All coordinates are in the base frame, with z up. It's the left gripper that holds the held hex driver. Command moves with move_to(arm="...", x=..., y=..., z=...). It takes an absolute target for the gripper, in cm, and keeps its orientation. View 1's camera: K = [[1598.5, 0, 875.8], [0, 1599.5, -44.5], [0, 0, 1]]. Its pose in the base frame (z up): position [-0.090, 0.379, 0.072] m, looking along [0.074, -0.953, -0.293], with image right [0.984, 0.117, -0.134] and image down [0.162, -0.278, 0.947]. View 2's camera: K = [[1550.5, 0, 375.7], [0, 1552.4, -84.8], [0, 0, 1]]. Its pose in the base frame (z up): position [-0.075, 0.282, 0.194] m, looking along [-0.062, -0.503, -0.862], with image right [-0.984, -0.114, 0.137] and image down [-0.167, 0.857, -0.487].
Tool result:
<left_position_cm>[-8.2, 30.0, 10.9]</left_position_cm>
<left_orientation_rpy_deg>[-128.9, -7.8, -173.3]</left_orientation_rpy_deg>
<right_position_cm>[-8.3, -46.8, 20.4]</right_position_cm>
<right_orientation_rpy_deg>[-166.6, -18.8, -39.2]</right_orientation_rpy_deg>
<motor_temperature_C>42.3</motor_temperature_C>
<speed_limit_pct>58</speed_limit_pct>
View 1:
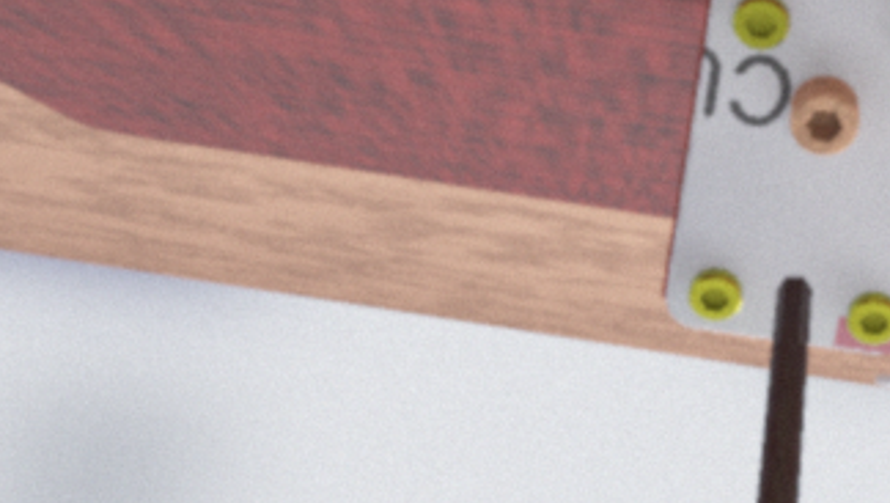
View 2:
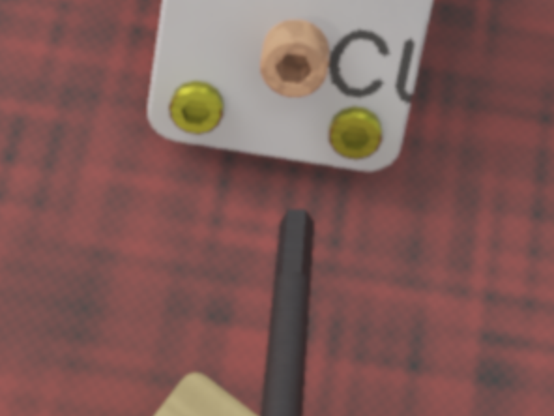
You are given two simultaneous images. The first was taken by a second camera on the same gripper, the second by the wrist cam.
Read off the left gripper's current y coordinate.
30.0

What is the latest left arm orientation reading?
[-128.9, -7.8, -173.3]
